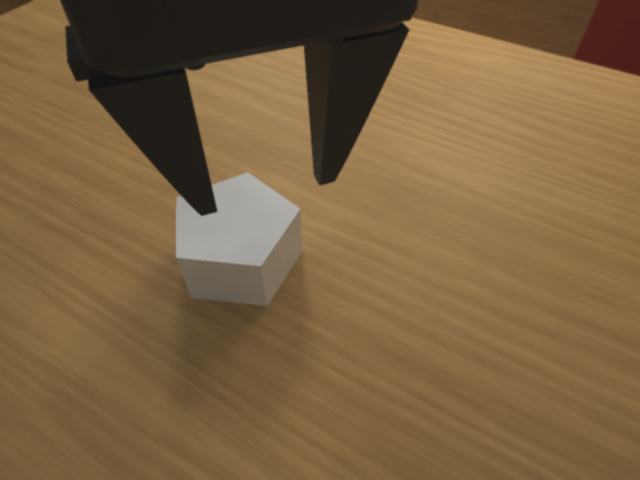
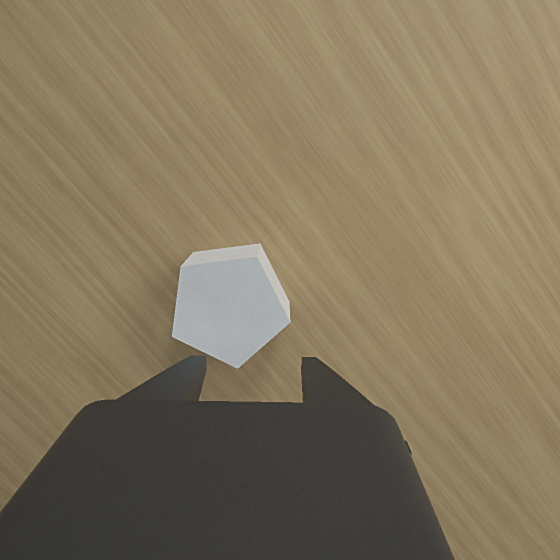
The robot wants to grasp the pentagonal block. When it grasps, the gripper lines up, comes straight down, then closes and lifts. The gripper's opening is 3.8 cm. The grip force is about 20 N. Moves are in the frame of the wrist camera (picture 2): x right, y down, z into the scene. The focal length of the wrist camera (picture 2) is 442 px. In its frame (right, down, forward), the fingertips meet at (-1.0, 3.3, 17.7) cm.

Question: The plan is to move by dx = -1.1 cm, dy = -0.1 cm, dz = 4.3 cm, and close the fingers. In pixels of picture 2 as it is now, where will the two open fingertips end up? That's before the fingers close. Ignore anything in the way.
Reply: (198, 345) and (274, 346)

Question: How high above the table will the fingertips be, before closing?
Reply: 0.8 cm

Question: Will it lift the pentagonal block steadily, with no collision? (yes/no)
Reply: no

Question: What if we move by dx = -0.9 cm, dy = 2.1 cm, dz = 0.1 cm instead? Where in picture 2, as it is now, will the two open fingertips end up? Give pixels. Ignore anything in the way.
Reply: (183, 414) and (278, 415)

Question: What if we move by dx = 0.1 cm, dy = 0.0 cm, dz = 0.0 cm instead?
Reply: (209, 362) and (304, 363)
